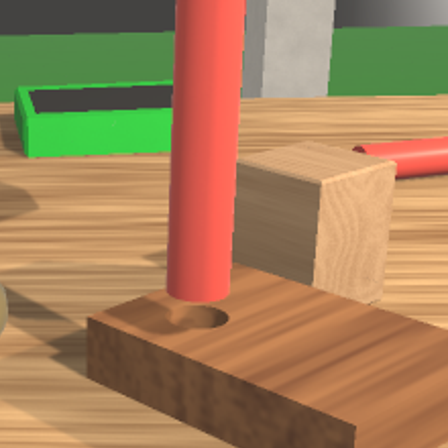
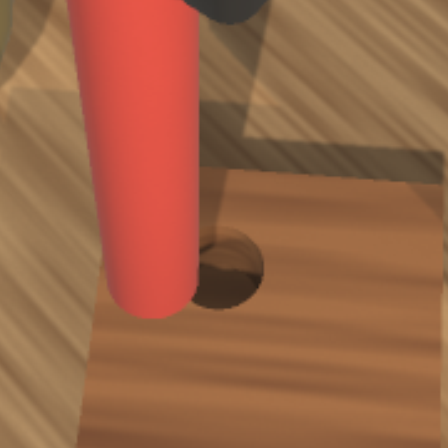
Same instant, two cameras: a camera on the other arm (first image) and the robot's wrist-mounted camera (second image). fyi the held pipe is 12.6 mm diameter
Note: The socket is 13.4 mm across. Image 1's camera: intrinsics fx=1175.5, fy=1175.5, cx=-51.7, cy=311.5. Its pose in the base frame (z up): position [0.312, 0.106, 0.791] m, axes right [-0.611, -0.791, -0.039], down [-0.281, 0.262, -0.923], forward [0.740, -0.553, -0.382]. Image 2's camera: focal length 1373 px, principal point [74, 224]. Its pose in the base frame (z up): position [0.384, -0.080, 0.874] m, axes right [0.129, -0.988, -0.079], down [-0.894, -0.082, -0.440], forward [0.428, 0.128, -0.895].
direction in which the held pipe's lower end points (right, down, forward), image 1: [0.04, 0.92, 0.38]
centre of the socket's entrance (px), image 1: [197, 316]
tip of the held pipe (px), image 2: [152, 276]
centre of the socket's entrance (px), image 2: [217, 267]
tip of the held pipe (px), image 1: [197, 290]
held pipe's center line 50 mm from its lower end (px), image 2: [138, 82]
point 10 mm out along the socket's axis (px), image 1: [199, 273]
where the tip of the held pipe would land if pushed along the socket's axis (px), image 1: [195, 337]
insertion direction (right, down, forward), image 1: [0.04, 0.92, 0.38]
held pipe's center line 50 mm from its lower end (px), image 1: [208, 42]
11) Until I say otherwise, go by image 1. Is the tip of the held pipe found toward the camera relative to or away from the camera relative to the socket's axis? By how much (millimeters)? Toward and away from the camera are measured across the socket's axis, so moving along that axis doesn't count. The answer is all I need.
toward, 11 mm
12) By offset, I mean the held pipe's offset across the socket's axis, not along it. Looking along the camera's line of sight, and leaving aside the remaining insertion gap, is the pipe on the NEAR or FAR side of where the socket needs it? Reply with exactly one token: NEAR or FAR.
NEAR
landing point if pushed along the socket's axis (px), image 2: [154, 305]
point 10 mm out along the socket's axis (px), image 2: [218, 237]
